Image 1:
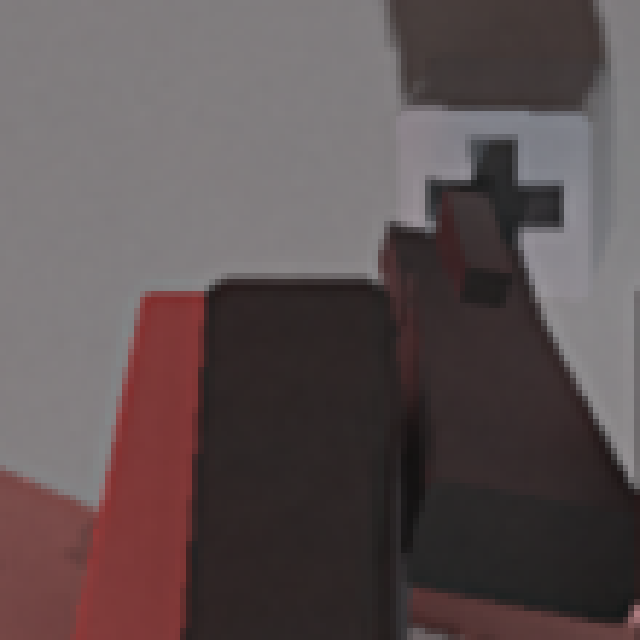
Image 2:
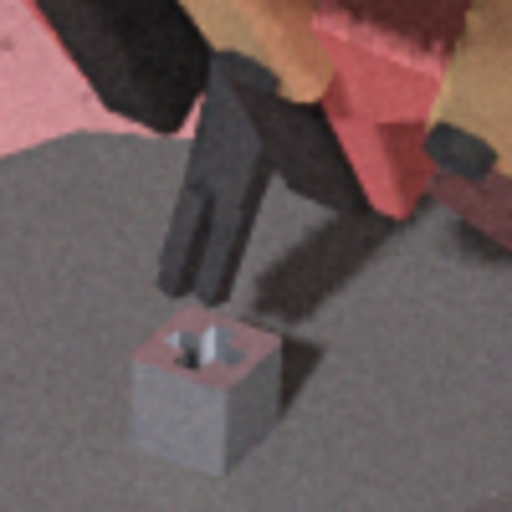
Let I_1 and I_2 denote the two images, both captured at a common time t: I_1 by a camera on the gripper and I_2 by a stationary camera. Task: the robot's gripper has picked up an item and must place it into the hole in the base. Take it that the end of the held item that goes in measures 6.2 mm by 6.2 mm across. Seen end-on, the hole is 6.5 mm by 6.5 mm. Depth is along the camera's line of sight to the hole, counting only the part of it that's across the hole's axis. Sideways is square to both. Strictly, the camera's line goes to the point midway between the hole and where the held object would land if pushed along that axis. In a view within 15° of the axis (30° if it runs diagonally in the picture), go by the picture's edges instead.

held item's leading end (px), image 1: (448, 254)
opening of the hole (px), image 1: (494, 204)
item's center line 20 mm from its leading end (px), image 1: (496, 428)
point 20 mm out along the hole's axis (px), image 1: (421, 364)
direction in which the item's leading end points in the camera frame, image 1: [-0.15, -0.43, 0.89]
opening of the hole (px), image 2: (206, 347)
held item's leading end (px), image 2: (192, 282)
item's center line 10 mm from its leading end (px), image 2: (224, 184)
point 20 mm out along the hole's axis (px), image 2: (213, 125)
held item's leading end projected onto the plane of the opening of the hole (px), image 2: (191, 345)
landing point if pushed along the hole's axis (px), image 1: (469, 211)
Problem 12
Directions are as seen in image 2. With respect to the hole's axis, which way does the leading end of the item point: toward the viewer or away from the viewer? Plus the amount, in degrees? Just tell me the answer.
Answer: 8° away
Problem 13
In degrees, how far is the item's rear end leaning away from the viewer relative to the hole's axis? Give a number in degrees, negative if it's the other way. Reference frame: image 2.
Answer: -8
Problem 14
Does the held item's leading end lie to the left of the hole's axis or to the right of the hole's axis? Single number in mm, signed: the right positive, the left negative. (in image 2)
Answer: -1.2
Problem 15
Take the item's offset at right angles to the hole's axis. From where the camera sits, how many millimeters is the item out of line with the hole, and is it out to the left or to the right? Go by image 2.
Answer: 1.2 mm, to the left
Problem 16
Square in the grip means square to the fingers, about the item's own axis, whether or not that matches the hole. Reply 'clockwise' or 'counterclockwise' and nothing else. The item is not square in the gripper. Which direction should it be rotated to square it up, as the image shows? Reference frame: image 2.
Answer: counterclockwise
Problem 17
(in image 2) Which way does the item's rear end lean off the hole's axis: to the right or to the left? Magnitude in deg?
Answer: 13° right
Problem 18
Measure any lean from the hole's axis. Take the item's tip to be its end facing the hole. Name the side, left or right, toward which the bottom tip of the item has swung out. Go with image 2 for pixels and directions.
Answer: left
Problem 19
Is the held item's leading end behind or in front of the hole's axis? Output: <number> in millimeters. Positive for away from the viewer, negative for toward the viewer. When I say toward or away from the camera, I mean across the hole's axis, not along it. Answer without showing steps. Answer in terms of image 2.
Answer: 0.3
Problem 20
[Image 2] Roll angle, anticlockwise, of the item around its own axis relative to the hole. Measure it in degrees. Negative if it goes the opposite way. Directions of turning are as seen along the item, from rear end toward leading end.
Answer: -16
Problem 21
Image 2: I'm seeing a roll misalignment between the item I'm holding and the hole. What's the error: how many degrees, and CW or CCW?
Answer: 16° CW
